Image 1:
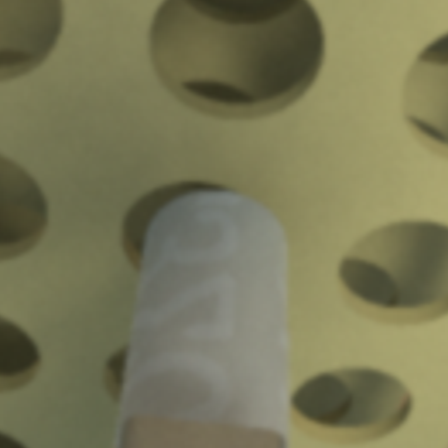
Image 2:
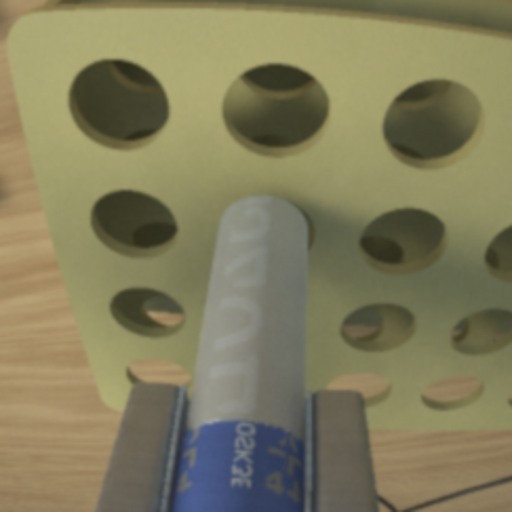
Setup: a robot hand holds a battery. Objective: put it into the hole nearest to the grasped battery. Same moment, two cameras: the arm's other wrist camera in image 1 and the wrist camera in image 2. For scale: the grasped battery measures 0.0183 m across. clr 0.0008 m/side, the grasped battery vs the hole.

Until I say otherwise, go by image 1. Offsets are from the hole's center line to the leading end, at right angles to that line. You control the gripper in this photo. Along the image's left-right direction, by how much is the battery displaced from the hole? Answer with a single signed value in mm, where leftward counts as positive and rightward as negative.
-2.8 mm

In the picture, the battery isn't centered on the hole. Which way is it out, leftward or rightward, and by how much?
Rightward, 2.8 mm

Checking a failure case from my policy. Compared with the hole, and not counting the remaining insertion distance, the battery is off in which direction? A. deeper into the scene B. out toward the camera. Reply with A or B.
B
